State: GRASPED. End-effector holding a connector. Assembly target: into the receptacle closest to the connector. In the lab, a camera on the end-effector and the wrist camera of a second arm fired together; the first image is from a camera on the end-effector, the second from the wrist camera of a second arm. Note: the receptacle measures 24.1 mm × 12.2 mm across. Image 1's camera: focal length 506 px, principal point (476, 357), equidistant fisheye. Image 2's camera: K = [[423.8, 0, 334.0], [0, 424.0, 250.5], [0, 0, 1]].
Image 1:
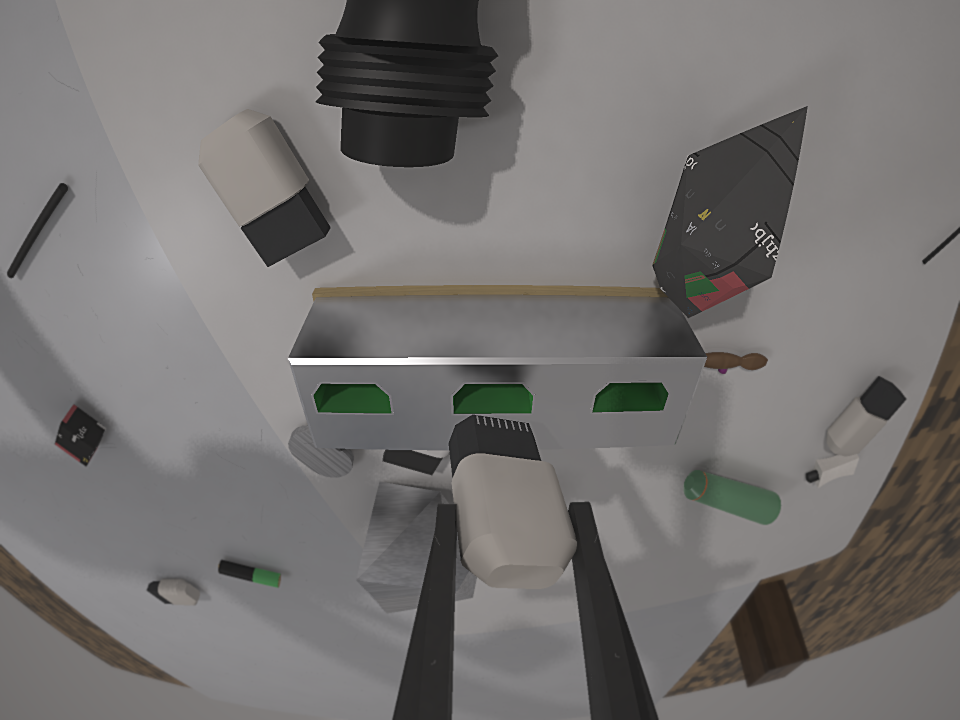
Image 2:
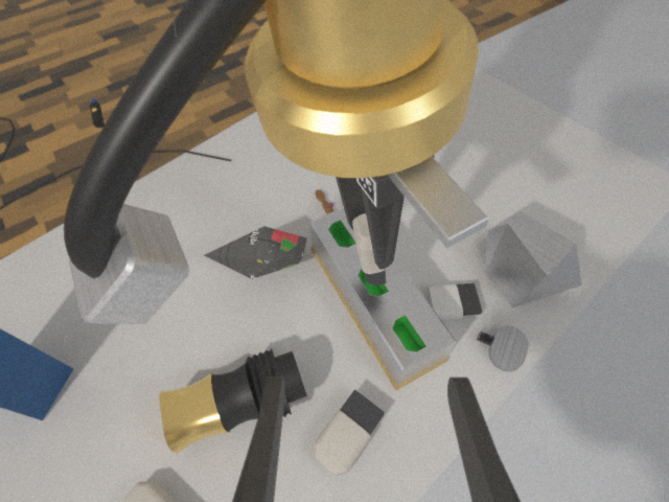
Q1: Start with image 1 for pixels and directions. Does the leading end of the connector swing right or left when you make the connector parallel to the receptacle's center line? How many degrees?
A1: right, 7 degrees

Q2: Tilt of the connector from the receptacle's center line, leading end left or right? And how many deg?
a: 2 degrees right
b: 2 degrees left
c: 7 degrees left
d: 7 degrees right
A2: c

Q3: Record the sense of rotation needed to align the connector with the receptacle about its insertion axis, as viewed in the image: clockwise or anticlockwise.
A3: anticlockwise

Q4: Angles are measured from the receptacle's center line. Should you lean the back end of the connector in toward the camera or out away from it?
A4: away

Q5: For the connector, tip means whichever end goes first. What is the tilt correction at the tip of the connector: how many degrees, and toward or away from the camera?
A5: 3° toward the camera
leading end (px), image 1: (494, 433)
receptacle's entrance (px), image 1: (493, 399)
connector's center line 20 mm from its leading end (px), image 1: (505, 487)
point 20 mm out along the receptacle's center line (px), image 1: (495, 449)
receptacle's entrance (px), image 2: (371, 281)
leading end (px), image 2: (373, 270)
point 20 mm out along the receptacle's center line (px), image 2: (373, 266)
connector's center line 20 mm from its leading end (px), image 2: (370, 252)
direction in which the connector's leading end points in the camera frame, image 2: [0.14, 0.59, 0.80]
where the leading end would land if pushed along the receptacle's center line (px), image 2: (371, 281)
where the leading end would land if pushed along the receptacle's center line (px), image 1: (492, 399)

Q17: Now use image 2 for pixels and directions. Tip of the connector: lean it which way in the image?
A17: Left

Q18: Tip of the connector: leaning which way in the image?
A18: Right

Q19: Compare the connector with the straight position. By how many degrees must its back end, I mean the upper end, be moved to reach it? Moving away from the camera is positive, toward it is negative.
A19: -3°

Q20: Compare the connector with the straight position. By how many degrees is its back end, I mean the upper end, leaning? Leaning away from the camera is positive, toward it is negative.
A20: +3°
